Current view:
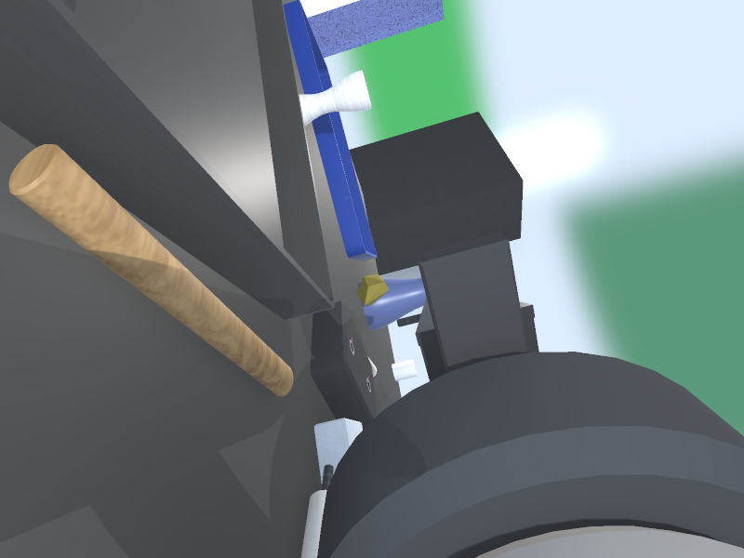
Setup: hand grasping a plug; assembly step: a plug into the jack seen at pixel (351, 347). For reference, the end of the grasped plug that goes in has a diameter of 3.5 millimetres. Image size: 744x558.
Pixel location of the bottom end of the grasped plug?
[397, 323]
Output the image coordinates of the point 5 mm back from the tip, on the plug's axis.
[408, 320]
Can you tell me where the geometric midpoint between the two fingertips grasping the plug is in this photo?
[441, 308]
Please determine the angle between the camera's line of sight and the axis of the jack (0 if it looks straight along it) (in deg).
79°
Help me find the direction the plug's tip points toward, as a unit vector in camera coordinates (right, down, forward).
[-0.96, 0.25, 0.10]
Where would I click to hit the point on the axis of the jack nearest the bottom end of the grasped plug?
[401, 334]
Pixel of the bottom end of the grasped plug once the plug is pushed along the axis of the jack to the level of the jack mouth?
[345, 336]
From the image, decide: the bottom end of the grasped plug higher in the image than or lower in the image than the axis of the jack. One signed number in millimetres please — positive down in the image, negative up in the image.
-5
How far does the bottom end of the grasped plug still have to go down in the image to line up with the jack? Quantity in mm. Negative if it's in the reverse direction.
5
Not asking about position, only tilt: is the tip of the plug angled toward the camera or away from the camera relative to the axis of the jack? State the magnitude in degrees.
Unclear from this view: somewhere between 7° toward and 25° away. A closer look or another angle would help.
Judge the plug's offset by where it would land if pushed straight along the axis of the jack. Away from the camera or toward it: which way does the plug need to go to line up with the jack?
away
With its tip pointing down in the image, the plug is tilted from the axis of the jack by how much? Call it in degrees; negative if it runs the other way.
0
